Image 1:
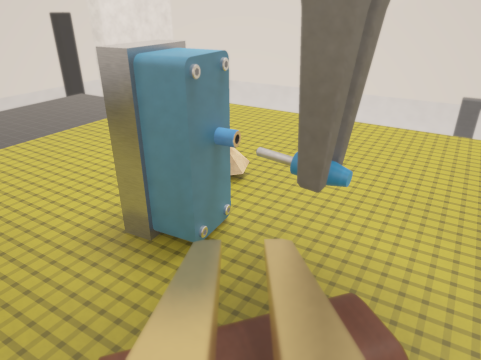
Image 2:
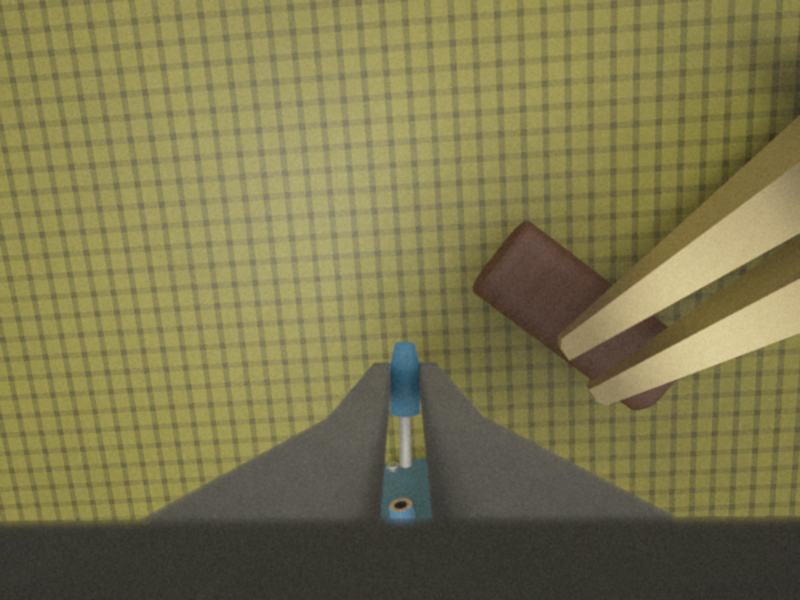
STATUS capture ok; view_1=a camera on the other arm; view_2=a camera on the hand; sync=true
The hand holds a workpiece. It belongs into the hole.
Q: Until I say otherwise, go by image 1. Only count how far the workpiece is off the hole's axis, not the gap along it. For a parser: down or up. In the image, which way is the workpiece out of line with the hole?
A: down

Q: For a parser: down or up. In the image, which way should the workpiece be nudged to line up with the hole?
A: up

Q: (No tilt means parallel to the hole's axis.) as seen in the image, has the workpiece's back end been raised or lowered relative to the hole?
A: it's been lowered.

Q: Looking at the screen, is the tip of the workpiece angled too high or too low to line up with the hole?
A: Too high

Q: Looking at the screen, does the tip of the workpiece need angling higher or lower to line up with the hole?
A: Lower

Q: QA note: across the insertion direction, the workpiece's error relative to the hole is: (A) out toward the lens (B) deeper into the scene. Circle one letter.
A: A

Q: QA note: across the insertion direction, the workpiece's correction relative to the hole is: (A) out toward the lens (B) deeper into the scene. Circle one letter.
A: B

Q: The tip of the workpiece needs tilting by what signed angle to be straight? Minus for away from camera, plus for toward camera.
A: +6°

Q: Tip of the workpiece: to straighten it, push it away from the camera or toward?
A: Toward

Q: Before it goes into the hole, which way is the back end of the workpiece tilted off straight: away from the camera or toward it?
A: The back end is tilted 6° toward the camera.
